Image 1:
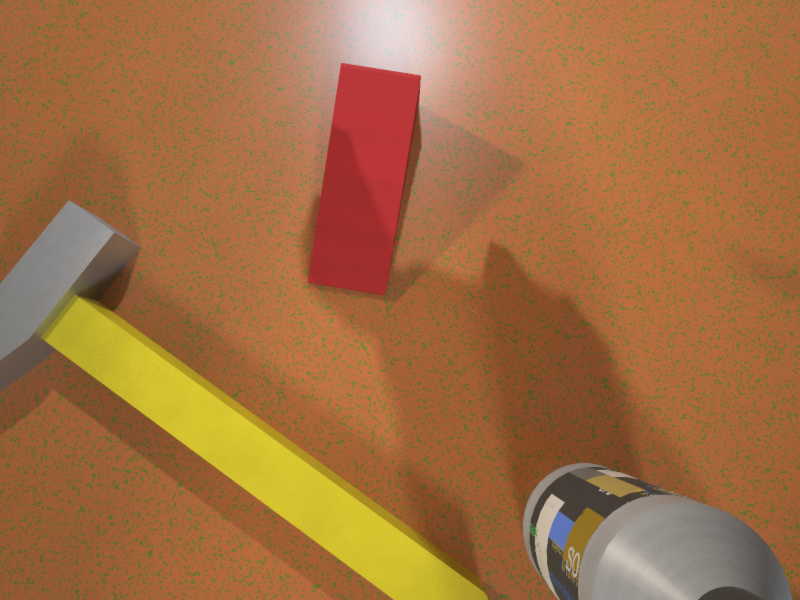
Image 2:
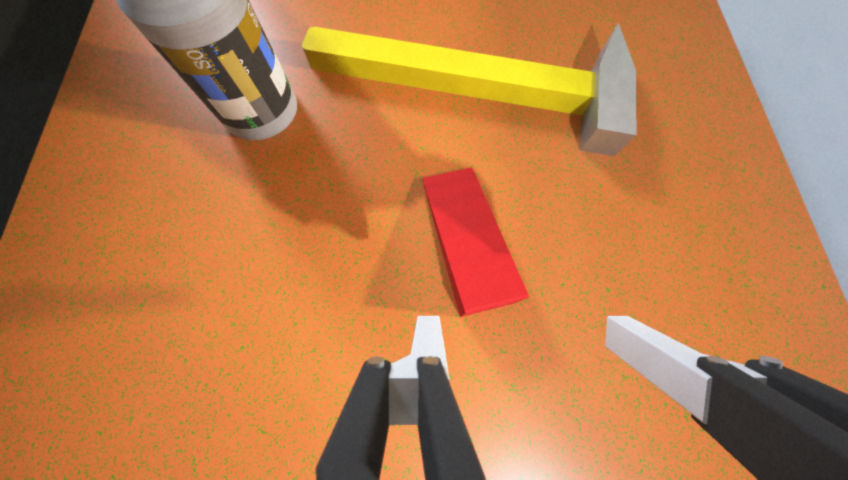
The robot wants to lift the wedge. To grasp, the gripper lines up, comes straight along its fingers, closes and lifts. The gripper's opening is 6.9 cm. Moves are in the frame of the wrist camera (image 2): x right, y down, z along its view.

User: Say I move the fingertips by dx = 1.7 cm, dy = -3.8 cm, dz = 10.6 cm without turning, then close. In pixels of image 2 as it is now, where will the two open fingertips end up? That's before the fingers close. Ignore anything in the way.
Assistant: (455, 239) and (549, 239)

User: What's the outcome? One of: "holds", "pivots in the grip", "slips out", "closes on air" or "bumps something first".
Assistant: bumps something first

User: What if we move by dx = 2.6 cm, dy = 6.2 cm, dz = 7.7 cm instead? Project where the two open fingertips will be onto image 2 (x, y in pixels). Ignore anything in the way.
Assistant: (473, 393) and (579, 393)
